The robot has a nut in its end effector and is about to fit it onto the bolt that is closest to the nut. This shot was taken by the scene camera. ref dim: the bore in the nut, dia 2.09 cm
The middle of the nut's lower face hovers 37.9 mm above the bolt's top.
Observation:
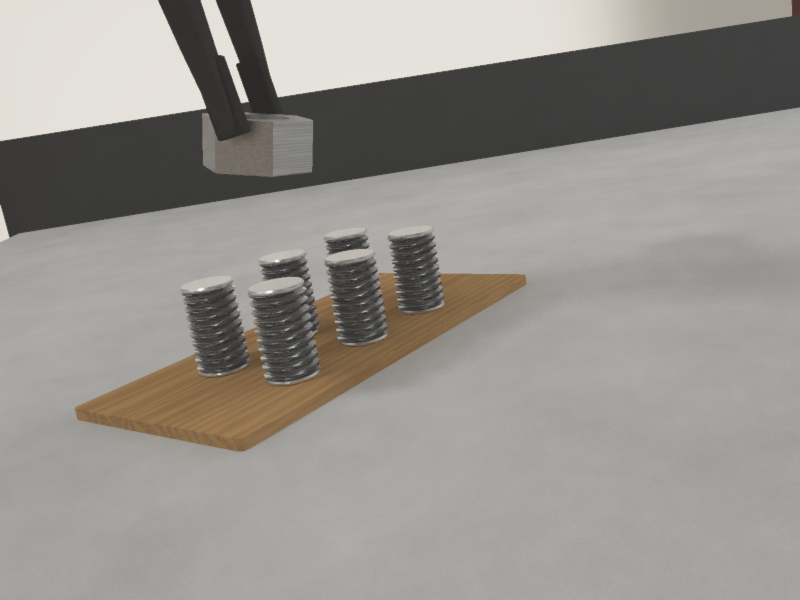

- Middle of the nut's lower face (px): (257, 169)
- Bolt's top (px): (275, 284)
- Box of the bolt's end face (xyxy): [248, 277, 302, 291]
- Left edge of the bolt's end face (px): (248, 289)
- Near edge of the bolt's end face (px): (276, 289)
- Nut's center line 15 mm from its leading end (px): (257, 123)
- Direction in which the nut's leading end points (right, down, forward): [-0.05, 0.96, 0.28]
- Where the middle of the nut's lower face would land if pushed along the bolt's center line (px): (278, 279)

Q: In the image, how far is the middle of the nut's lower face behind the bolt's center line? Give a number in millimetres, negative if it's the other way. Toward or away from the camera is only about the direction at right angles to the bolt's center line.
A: 7.5

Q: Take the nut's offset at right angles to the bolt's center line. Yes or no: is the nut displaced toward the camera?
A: No

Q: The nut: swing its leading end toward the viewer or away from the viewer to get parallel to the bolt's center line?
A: Toward

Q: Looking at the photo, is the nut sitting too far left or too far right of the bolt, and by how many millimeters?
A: Too far right, 1.4 mm

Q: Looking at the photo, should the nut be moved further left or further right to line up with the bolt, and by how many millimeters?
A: Further left, 1.4 mm

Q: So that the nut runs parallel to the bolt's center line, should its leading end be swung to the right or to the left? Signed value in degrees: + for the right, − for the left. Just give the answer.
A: 11

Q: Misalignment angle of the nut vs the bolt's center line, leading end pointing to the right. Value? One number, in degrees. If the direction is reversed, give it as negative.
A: -11
